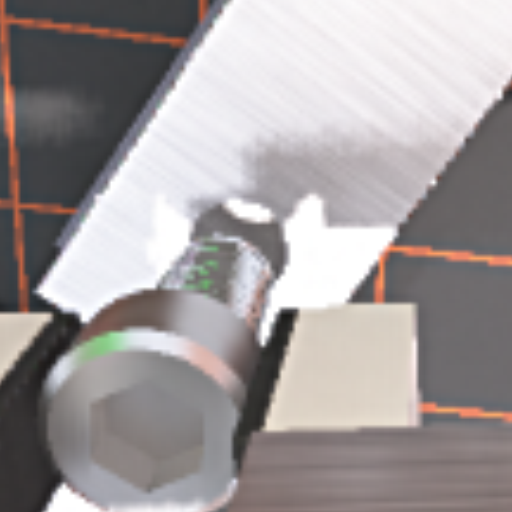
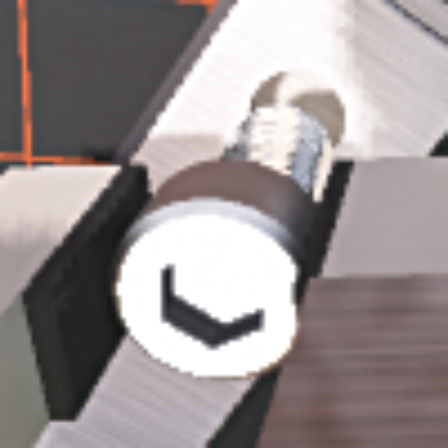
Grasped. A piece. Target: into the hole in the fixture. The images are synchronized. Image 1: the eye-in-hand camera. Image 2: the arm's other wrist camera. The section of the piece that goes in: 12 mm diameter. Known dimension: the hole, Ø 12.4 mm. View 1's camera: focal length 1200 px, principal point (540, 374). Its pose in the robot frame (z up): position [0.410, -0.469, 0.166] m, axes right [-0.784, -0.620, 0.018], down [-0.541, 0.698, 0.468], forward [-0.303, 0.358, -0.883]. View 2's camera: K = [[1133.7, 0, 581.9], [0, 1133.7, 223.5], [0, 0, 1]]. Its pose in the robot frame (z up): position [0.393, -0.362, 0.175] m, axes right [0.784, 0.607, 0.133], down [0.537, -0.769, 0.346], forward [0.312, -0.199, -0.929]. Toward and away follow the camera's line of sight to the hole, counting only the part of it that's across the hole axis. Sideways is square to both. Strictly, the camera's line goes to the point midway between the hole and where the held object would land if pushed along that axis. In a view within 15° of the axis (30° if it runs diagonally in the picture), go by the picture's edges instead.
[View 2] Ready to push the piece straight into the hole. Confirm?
Yes. It's lined up and straight, so push it straight in.
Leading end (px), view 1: (222, 282)
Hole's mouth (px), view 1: (238, 251)
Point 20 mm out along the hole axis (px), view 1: (210, 308)
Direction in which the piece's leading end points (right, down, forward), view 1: [-0.08, -0.41, 0.91]
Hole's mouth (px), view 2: (297, 116)
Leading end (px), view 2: (283, 148)
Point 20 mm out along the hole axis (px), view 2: (271, 173)
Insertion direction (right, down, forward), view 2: [-0.08, -0.42, 0.91]
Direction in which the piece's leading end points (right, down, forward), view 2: [-0.08, -0.41, 0.91]
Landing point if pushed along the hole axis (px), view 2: (297, 116)
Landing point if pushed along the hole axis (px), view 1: (238, 250)
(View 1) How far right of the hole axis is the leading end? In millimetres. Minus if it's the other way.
0.0
